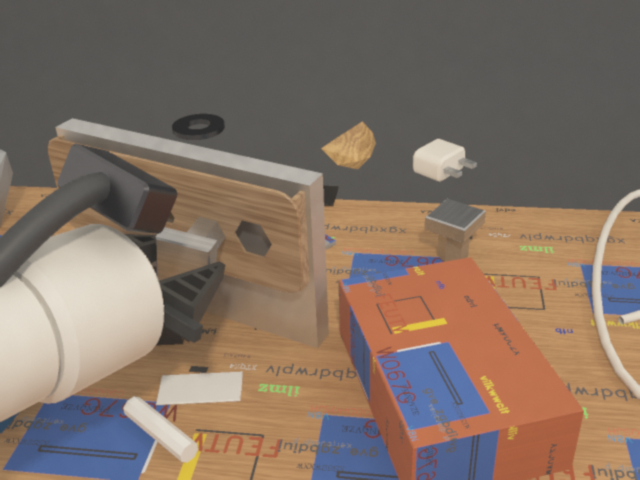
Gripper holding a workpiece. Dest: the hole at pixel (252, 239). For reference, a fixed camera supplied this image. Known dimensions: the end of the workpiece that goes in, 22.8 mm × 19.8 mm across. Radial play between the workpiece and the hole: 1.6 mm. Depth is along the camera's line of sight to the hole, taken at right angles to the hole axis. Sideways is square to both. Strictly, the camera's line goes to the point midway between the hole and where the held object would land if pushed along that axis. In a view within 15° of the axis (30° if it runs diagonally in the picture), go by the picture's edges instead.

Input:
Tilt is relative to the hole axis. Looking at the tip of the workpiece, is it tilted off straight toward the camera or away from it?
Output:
Away
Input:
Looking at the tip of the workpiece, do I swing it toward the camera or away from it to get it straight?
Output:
Toward
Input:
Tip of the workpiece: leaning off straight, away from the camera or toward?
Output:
Away
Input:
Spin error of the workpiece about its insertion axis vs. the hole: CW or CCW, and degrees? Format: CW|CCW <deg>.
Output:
CW 8
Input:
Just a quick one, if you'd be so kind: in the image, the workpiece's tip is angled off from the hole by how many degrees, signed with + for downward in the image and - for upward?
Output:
-9°
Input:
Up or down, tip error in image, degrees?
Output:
Up 9°
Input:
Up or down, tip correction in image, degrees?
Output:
Down 9°
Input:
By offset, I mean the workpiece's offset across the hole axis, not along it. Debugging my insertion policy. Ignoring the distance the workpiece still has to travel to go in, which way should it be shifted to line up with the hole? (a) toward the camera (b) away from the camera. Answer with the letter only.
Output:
a
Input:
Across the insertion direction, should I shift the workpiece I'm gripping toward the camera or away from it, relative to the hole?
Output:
I should shift it toward the camera.
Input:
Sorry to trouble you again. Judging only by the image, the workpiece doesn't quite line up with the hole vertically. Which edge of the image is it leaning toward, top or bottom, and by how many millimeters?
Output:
Top, 20.3 mm
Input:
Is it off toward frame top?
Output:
Yes
